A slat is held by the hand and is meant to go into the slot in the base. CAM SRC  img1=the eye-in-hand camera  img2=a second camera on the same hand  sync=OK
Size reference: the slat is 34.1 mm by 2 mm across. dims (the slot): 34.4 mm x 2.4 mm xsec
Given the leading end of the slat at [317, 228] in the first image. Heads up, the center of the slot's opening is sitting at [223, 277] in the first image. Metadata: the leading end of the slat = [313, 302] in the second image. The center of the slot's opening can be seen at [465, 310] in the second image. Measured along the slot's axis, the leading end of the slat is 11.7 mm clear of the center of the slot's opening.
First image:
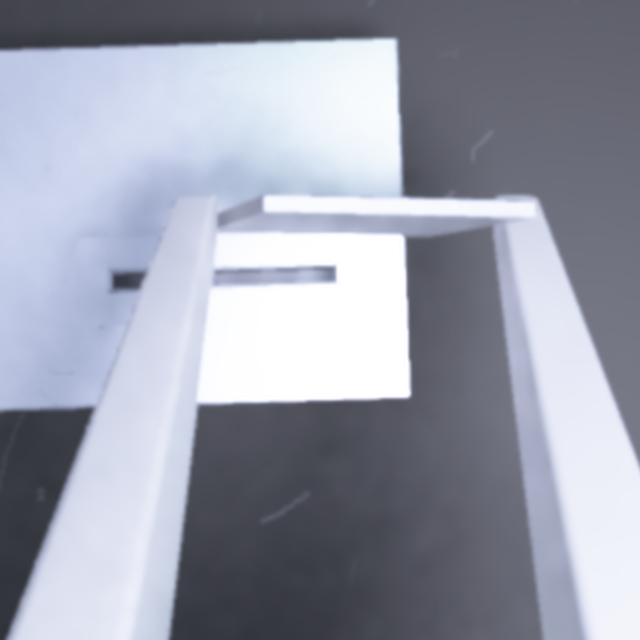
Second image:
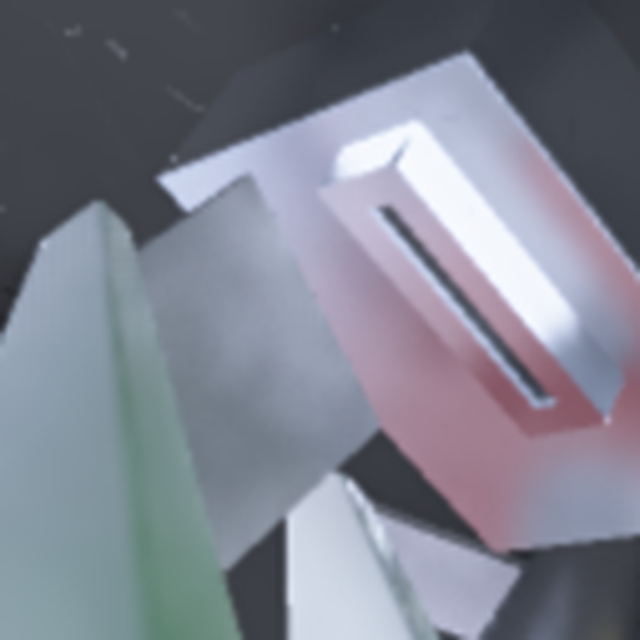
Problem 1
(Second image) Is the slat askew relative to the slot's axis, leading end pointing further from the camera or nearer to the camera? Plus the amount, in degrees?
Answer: 9° further
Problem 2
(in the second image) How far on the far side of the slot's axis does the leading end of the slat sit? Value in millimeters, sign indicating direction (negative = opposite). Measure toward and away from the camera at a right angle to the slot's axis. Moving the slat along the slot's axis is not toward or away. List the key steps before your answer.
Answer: Leading end at [313, 302], slot at [465, 310]
Gap along the axis ≈ 11.7 mm
Pushed straight in, it lands at [355, 234]
Its miss has a component of 11.3 px nearer to the camera
Scale that way ≈ 5.04 px/mm
Offset = 11.3 / 5.04 = 2.2 mm
Final answer: -2.2
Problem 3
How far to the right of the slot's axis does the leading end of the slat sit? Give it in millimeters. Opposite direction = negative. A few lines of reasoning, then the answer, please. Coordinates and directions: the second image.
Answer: Leading end at [313, 302], slot at [465, 310]
Gap along the axis ≈ 11.7 mm
Pushed straight in, it lands at [355, 234]
Its miss has a component of 133.4 px to the left
Scale that way ≈ 8.24 px/mm
Offset = 133.4 / 8.24 = 16.2 mm
Final answer: -16.2
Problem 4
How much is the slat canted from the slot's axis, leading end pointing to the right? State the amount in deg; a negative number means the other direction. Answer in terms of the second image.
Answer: +14
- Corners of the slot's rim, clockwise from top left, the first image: [111, 273], [334, 266], [335, 282], [111, 288]
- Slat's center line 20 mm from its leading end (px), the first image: [355, 218]
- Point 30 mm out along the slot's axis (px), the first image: [201, 272]
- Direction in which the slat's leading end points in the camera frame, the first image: [-0.28, 0.23, 0.93]
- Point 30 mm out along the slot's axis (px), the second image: [362, 500]
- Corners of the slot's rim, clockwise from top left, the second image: [374, 212], [388, 207], [551, 401], [536, 404]
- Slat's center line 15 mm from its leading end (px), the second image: [233, 367]
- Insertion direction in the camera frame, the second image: [0.47, -0.58, 0.66]
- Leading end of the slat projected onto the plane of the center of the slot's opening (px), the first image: [319, 232]
